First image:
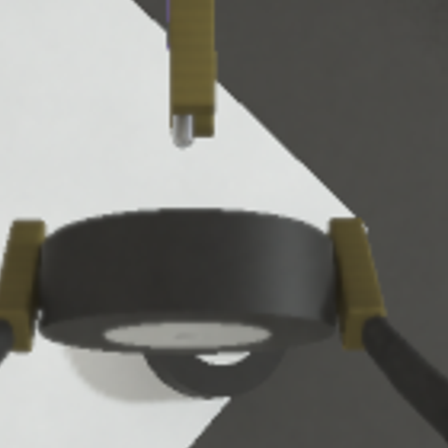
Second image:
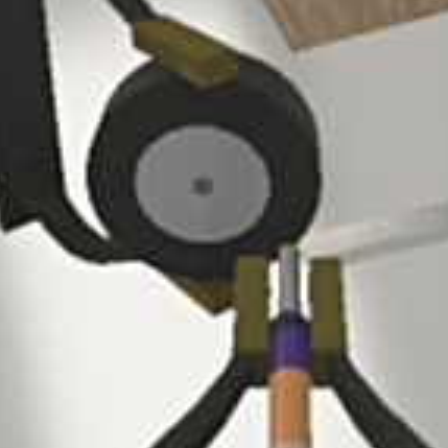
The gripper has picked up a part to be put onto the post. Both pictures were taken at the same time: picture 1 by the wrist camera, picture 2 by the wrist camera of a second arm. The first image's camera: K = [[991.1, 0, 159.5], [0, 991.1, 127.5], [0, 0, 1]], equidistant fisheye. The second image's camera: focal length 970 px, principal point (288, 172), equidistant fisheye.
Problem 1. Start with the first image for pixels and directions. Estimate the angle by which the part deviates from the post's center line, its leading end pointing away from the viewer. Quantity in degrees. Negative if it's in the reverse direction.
0
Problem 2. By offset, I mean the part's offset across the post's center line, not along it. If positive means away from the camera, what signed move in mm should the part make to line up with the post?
+18.0 mm
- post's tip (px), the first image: (183, 146)
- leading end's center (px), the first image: (187, 246)
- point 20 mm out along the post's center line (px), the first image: (183, 245)
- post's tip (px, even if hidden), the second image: (289, 252)
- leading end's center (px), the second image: (202, 186)
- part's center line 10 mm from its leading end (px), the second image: (205, 162)
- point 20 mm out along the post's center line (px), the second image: (289, 195)
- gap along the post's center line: 24.5 mm
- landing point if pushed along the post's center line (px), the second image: (192, 254)
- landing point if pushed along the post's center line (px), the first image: (186, 112)
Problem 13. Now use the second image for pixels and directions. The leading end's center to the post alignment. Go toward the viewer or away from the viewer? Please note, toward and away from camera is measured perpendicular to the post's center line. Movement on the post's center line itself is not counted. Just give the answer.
toward
